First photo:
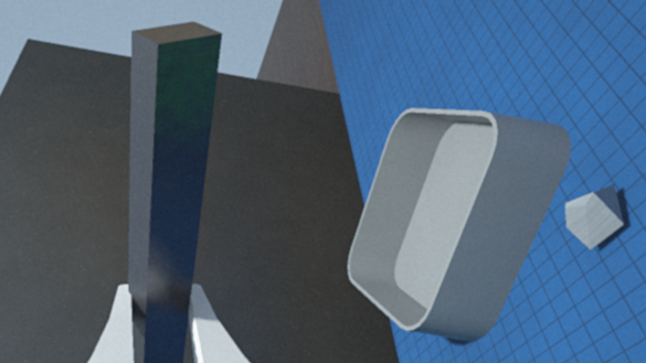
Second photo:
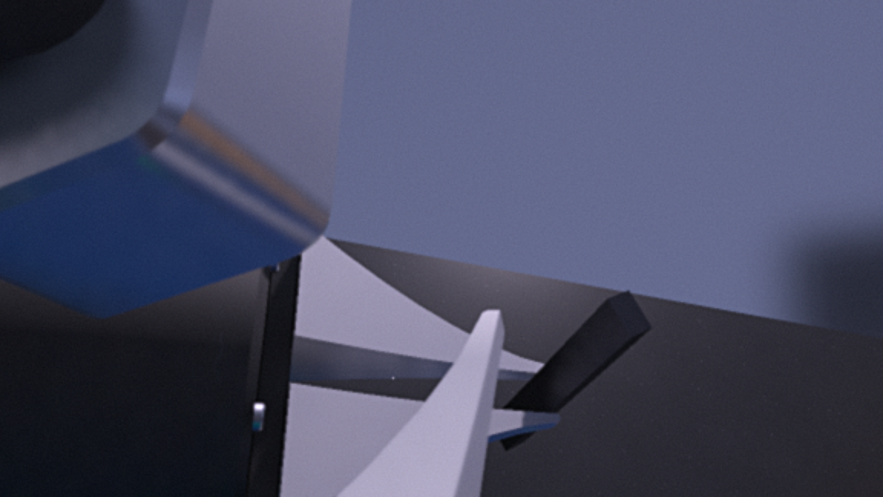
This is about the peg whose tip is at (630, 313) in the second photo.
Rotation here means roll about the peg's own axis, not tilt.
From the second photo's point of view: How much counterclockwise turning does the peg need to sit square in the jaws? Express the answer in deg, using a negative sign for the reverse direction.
-28

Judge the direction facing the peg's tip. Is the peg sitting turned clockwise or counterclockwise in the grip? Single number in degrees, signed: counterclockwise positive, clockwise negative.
28

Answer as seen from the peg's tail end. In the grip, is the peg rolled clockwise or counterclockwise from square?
Clockwise

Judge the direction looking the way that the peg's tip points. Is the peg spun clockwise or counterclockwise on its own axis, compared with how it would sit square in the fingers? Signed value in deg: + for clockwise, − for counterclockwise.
28
